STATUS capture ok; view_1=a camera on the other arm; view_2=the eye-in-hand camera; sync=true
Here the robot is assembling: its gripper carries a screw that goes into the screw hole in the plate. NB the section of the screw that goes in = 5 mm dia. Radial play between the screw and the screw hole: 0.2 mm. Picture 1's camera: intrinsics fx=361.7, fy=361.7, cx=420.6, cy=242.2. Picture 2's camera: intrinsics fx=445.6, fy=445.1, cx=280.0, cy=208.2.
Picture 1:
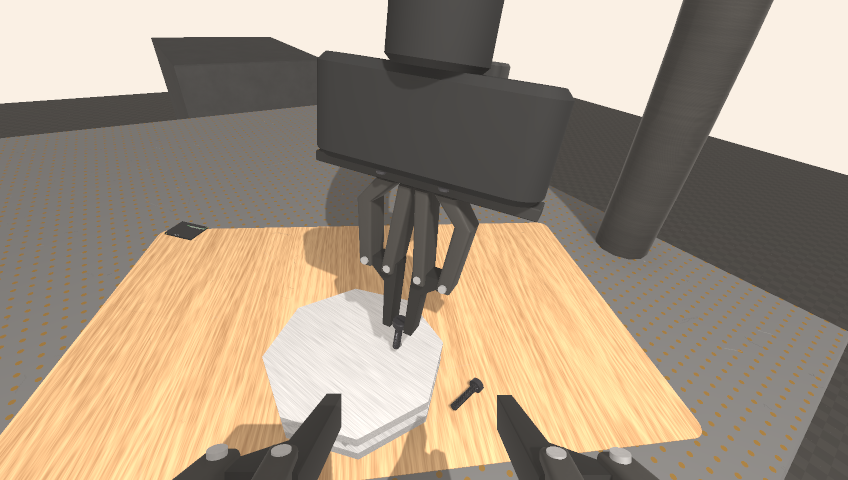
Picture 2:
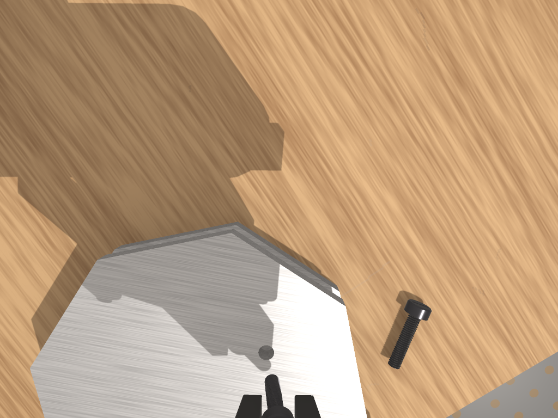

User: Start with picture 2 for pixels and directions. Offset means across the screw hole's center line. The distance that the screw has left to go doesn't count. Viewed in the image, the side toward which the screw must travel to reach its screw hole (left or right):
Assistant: Left

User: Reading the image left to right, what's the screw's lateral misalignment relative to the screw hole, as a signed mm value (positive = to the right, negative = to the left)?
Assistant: +2.4 mm

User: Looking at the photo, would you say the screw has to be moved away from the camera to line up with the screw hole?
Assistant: No

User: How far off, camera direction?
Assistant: 6.7 mm too far from the camera.

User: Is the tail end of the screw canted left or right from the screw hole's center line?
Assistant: Right

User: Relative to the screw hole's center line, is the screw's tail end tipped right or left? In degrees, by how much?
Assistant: 5° right
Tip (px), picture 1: [396, 346]
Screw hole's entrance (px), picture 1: [398, 344]
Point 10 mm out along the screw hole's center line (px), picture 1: [398, 334]
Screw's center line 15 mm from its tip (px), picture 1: [398, 332]
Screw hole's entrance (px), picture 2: [266, 352]
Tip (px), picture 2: [271, 380]
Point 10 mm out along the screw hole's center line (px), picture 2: [265, 366]
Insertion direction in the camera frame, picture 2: [0.00, -0.13, 0.99]
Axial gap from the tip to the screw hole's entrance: 6.4 mm
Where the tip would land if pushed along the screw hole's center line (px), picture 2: [272, 371]
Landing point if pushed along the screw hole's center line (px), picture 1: [395, 352]
